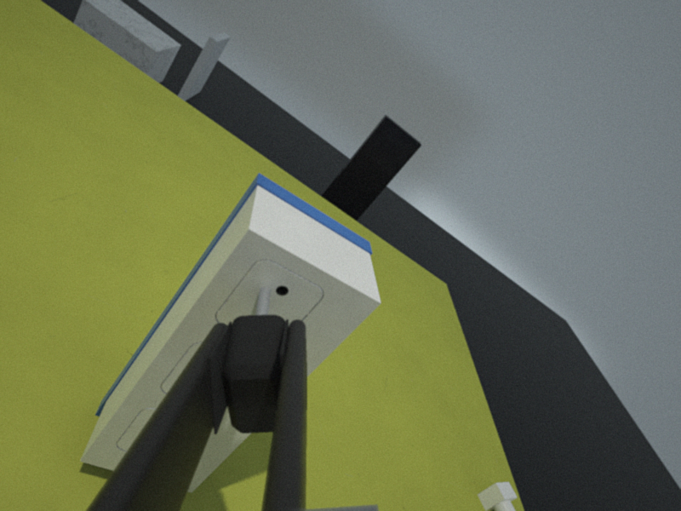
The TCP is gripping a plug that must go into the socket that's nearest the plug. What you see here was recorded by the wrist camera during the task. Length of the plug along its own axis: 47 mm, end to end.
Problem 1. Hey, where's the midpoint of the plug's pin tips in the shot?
(267, 309)
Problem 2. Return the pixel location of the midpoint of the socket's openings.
(269, 306)
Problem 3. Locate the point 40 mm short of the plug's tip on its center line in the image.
(257, 389)
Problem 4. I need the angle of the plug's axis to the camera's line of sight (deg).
40.3°
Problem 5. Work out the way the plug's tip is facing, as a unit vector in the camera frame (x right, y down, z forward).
[-0.06, -0.55, 0.84]
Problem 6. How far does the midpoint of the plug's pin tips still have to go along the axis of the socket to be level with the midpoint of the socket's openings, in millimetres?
0.3 mm
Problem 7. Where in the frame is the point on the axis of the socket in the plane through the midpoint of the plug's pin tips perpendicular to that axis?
(269, 306)
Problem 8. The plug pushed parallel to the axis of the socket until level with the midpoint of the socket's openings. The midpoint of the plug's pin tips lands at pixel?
(267, 308)
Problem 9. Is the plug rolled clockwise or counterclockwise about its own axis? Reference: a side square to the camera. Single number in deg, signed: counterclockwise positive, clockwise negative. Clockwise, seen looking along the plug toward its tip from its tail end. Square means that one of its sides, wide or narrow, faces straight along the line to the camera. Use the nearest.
10.2
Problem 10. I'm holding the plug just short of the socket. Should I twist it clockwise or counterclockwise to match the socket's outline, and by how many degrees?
Clockwise, 36.6 degrees.
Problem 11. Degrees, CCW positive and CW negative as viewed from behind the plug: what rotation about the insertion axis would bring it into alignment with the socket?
-36.6°
